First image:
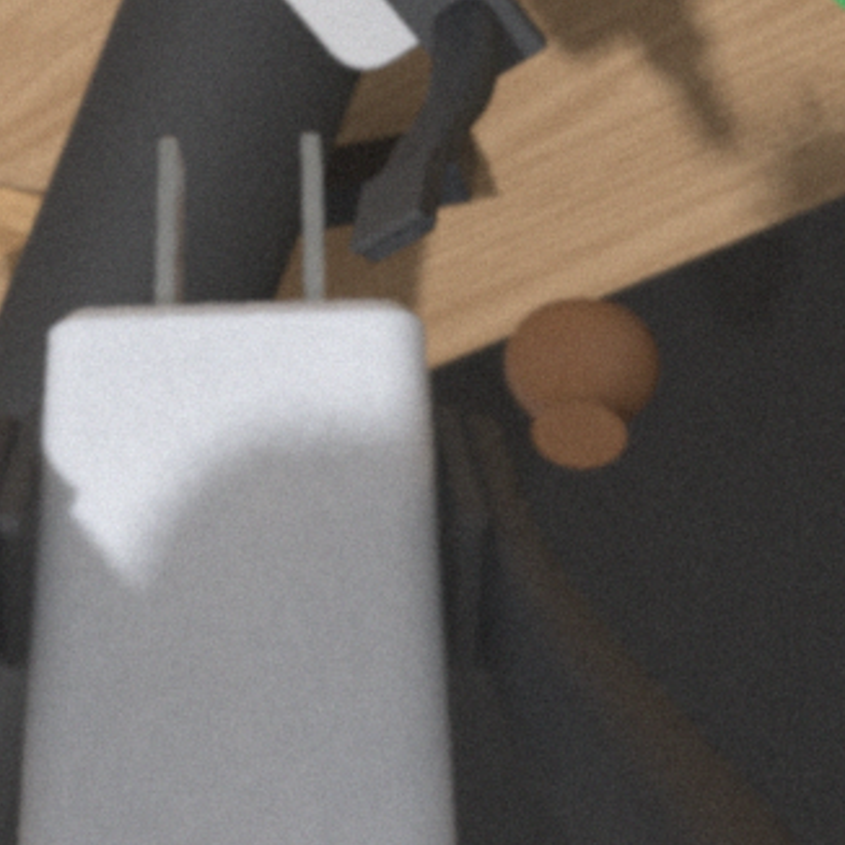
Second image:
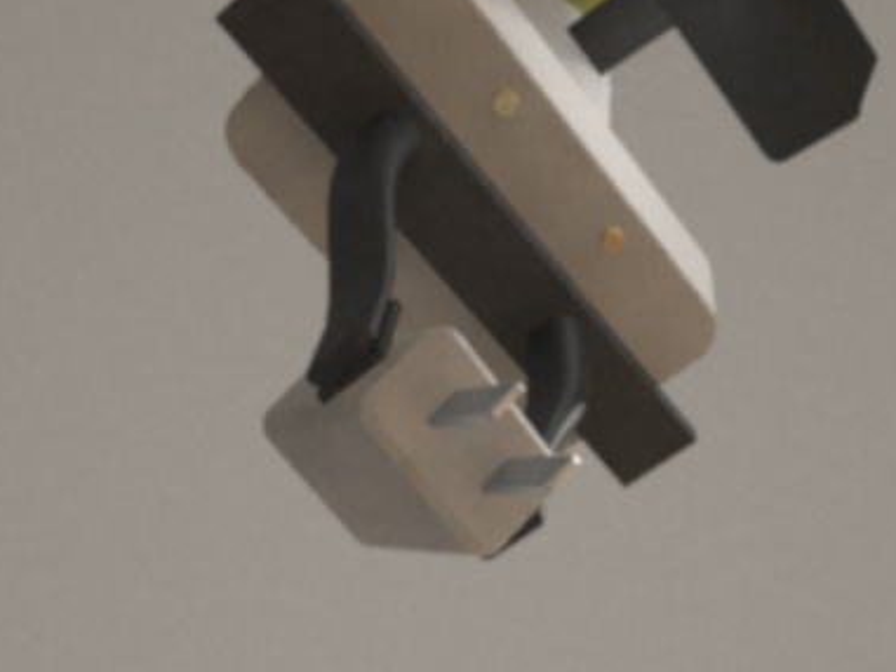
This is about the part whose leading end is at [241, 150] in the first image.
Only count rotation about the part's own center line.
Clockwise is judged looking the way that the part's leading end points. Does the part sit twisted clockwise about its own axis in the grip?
no
